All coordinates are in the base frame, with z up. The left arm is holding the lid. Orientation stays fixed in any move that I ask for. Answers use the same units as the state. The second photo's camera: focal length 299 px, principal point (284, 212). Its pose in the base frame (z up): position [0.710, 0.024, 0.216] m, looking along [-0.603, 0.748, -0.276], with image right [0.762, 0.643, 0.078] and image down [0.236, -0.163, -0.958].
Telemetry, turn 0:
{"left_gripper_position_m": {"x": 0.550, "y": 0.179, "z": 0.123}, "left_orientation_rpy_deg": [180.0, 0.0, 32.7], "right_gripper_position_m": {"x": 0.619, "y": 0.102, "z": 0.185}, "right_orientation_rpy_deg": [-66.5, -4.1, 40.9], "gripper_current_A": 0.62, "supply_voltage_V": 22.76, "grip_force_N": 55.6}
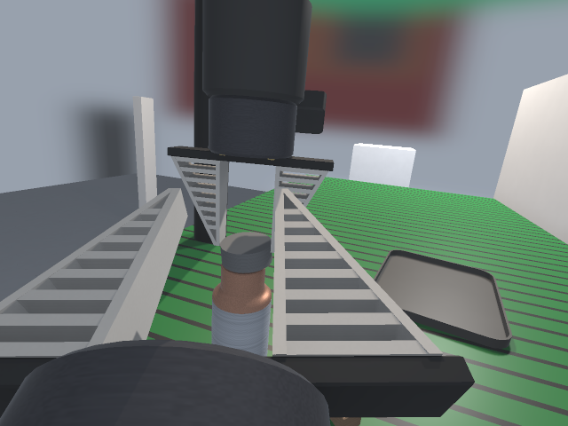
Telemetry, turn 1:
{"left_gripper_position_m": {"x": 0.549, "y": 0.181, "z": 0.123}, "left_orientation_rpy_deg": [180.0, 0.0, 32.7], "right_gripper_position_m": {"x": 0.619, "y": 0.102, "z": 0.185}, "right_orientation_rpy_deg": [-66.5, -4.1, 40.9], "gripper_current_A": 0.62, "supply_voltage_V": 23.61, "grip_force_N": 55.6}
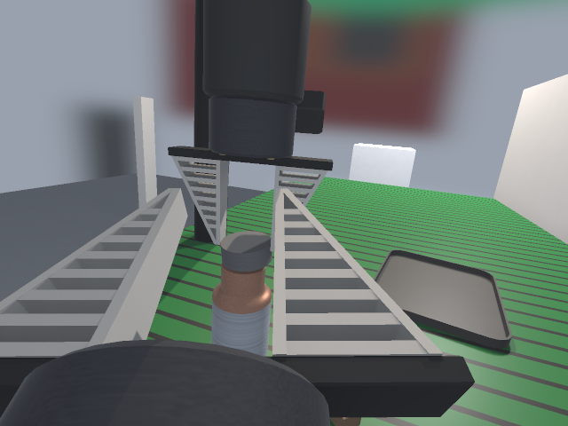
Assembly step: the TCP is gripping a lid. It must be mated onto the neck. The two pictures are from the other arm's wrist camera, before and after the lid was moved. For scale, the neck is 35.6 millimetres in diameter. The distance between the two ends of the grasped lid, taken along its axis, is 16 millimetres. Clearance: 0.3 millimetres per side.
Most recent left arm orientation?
[180.0, 0.0, 32.7]
